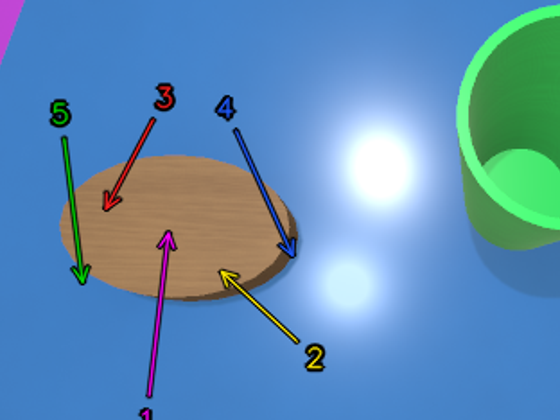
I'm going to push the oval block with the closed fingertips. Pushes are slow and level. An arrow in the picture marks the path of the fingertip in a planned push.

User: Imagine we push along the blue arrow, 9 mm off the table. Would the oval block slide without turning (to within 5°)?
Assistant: No
